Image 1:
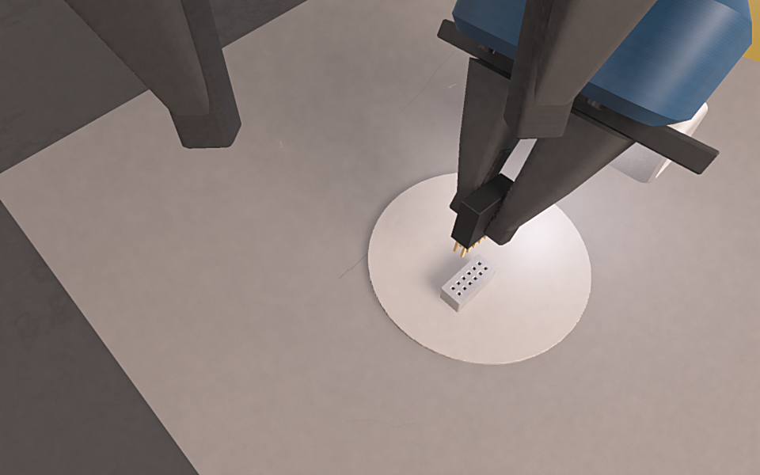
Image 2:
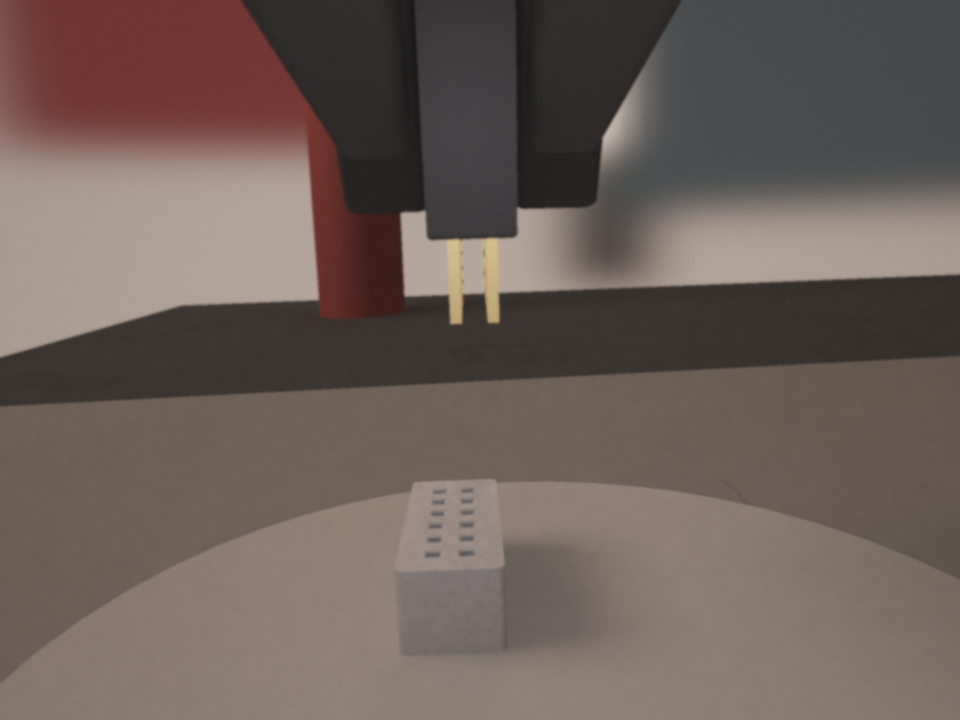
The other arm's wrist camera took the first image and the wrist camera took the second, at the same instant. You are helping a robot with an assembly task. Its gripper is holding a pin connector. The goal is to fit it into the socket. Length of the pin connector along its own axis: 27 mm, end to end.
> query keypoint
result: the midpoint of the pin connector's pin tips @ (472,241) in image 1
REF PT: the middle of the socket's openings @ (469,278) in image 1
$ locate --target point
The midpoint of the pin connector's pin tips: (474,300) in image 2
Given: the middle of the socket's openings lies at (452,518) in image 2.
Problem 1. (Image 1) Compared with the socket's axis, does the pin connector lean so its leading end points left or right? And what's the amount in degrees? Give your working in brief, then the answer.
Leading end at (472,241)
20 mm back along its center line: (485,207)
If it were straight, that would be at (480,211)
The difference has a component of 3.4 px right
At about 2.9 px/mm, that's 3.4 / 2.9 = 1.2 mm
Its rear end leans asin(1.2 / 20) = 3° that way, so its leading end points left
=> Left, 3°
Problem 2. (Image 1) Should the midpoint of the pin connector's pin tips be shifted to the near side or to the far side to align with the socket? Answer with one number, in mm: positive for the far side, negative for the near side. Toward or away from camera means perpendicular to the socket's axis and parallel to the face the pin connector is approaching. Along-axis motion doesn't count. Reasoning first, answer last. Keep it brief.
Image 1: leading end at (472,241), socket at (469,278)
Image 2: leading end at (474,300), socket at (452,518)
Let g be the gap along the axis, d the offset away from image 1's camera, and s the offset to the right in image 1
s ≈ -2.6 mm
In image 1 it looks 14.0 mm out along the axis: 0.48 g + 0.88 d + 0.01 s = 14.0
In image 2 it looks 22.5 mm out along the axis: 0.92 g - 0.35 d - 0.17 s = 22.5
Solving: g = 24.9 mm, d = 2.4 mm
=> -2.4
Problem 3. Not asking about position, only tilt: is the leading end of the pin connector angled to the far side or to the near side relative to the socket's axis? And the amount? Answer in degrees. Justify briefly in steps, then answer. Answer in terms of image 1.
Leading end at (472,241)
20 mm back along its center line: (485,207)
If it were straight, that would be at (480,211)
The difference has a component of 5.5 px to the far side
At about 2.25 px/mm, that's 5.5 / 2.25 = 2.4 mm
Its rear end leans asin(2.4 / 20) = 7° that way, so its leading end points to the near side
=> Near side, 7°
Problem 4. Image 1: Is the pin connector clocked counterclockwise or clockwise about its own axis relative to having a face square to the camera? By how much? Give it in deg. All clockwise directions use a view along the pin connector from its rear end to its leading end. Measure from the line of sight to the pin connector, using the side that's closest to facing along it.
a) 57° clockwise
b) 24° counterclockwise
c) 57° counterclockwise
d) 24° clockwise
d
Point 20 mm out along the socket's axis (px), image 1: (476,254)
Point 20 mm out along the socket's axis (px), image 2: (444,345)
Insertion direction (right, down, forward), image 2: [0.03, 0.98, 0.19]
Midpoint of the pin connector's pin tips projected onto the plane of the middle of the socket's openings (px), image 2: (481,520)
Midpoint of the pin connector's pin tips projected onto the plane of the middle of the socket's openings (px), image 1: (464,272)
